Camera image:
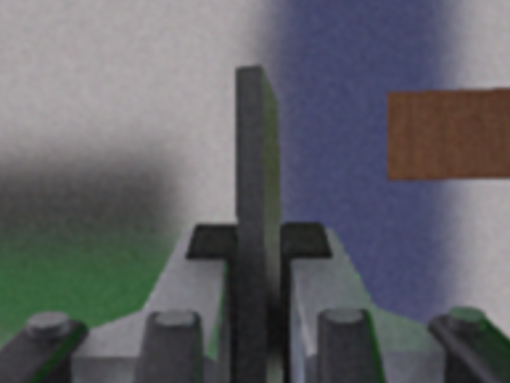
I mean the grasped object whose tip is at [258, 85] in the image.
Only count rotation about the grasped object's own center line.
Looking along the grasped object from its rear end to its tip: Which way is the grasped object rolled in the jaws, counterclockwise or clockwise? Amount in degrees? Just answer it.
Counterclockwise, 11.9°
